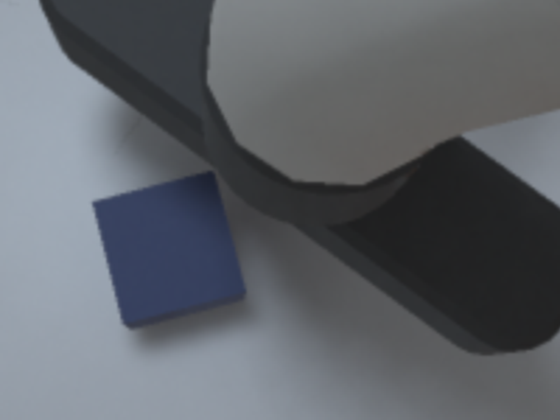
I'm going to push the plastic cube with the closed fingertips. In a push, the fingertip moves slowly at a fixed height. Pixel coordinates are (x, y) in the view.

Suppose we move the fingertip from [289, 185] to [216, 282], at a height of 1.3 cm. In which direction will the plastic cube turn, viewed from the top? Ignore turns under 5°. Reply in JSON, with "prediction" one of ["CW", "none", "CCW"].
{"prediction": "CW"}
